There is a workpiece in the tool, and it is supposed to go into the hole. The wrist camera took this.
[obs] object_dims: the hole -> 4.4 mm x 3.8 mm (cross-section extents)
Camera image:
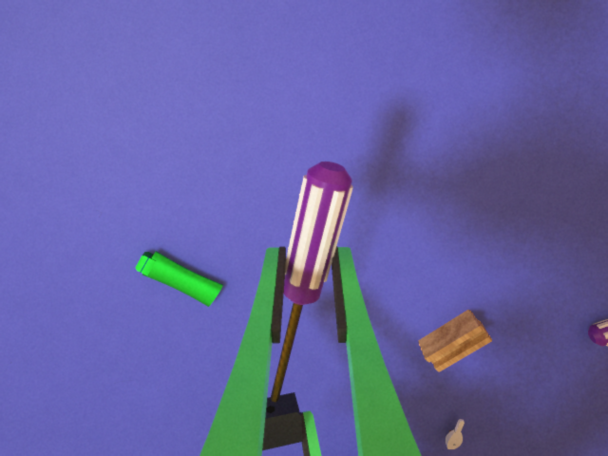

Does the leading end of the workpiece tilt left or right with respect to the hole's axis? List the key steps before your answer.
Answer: Leading end at (274, 398)
50 mm back along its center line: (296, 311)
If it were straight, that would be at (264, 298)
The difference has a component of 29.1 px right
At about 2.64 px/mm, that's 29.1 / 2.64 = 11.0 mm
Its tail end leans asin(11.0 / 50) = 13° that way, so its leading end points left
=> left
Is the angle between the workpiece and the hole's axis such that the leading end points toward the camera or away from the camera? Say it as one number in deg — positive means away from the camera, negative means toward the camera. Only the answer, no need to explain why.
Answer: 10
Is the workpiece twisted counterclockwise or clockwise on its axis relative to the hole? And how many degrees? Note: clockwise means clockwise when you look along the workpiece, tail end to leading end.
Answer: Unclear from this view: probably between 9 deg clockwise and 26 deg counterclockwise. A closer look or another angle would help.
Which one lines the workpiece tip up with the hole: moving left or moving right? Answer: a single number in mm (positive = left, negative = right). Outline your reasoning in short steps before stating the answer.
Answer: Leading end at (274, 398), hole at (270, 409)
Gap along the axis ≈ 5.5 mm
Pushed straight in, it lands at (275, 408)
Its miss has a component of 5.0 px right
Scale that way ≈ 2.31 px/mm
Offset = 5.0 / 2.31 = 2.2 mm
=> 2.2
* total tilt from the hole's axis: 16 deg
